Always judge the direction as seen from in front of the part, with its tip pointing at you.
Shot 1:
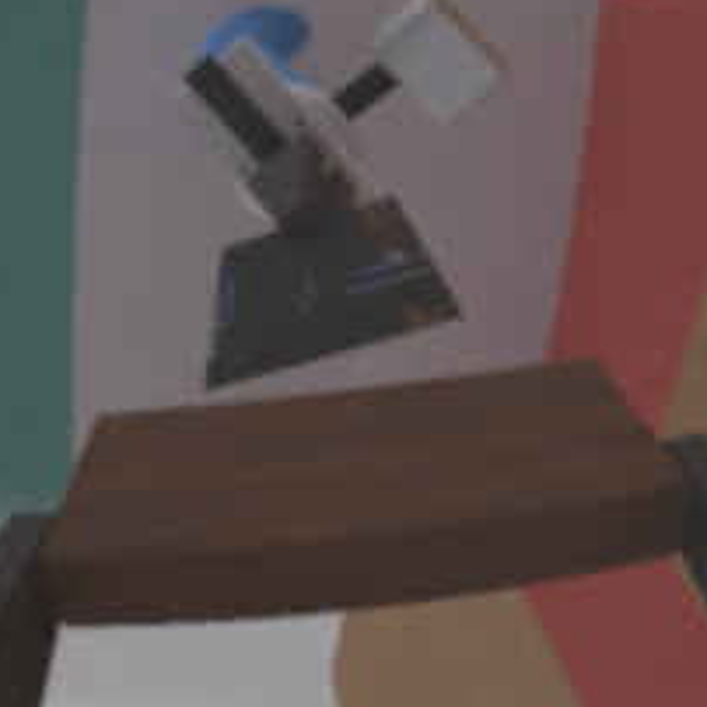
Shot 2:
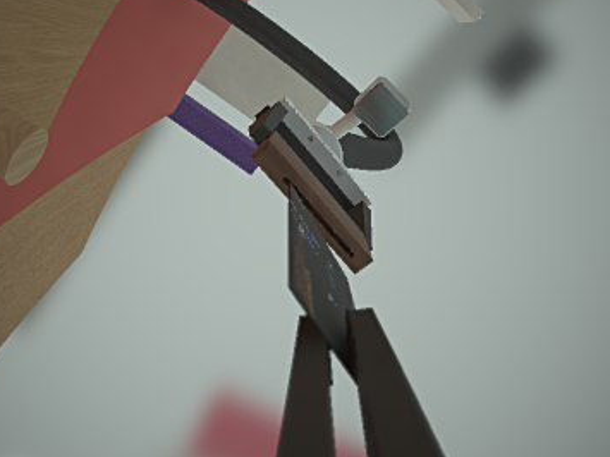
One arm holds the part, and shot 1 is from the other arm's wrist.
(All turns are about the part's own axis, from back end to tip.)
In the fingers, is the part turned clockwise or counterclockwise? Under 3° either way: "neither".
Clockwise
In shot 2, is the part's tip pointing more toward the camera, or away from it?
Away
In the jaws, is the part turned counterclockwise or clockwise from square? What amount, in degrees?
23° clockwise
